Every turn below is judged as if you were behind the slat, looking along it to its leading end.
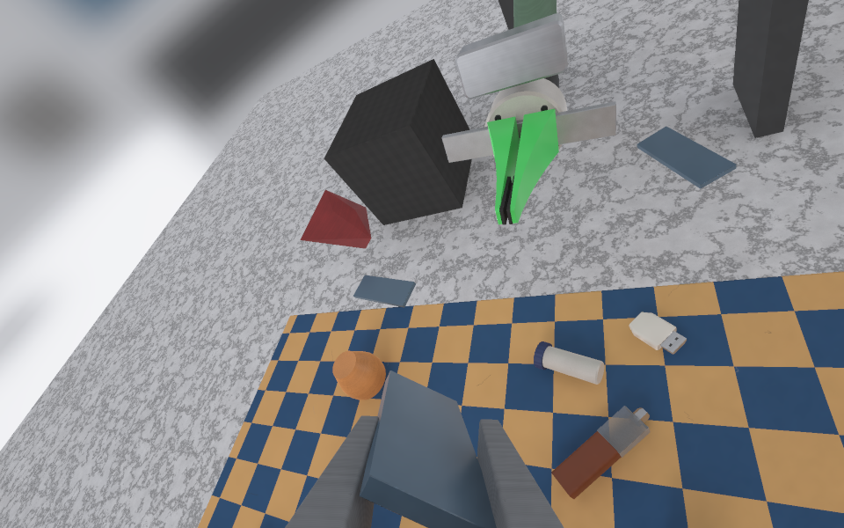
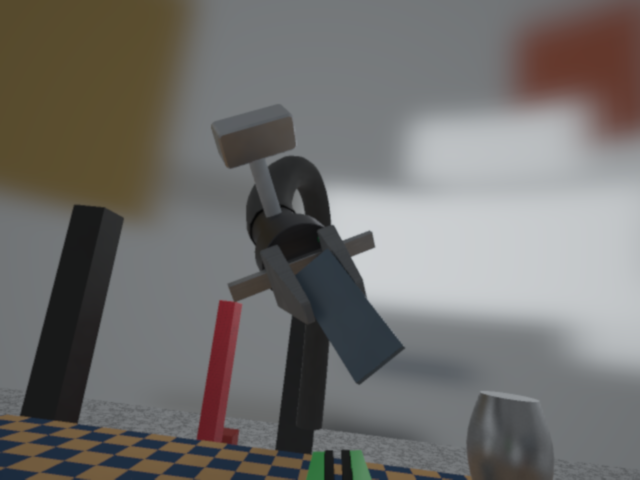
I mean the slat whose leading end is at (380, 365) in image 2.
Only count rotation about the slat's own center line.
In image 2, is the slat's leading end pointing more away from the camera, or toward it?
Toward
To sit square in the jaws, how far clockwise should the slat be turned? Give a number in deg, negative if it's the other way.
-24
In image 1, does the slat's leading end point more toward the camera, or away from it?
Away
